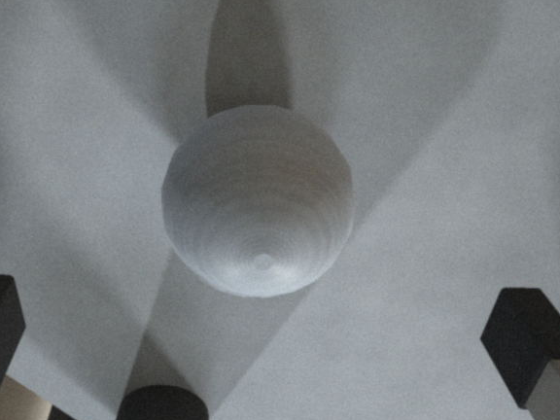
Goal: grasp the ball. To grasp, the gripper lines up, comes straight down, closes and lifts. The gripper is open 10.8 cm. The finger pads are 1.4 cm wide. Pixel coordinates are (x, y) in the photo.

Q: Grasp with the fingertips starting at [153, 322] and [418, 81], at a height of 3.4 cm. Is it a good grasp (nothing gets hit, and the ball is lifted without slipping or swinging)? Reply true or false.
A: true
